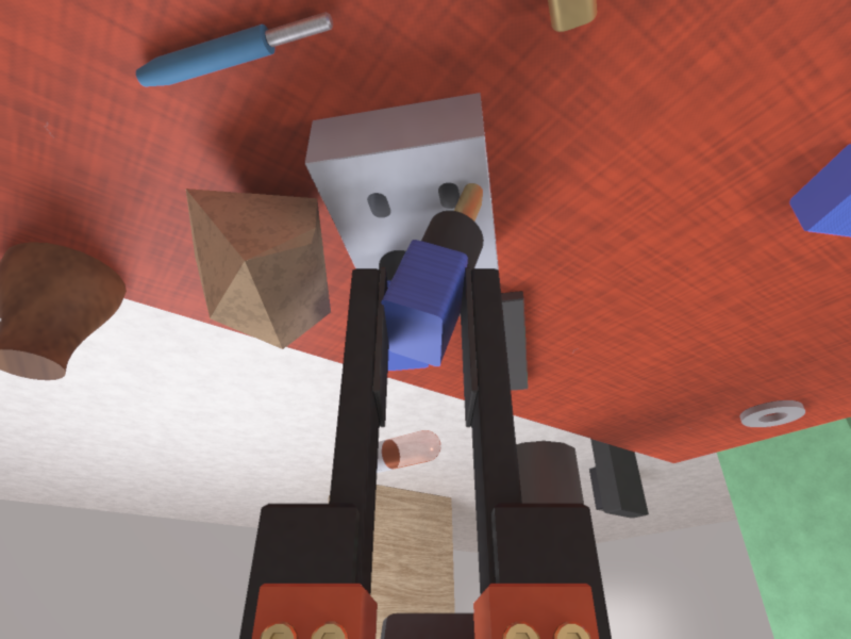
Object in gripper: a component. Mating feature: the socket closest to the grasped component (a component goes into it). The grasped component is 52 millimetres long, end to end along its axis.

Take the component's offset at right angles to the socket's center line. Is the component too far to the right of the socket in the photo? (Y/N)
Y
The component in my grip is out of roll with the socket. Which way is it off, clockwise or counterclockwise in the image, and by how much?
Clockwise, by 10°.
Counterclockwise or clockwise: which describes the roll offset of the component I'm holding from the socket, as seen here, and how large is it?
Clockwise, 10°.
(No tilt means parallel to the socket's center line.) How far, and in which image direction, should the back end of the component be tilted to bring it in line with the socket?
20° to the right
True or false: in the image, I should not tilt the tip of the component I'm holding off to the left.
False
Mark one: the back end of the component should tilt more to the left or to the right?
right
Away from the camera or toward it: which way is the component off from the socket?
toward
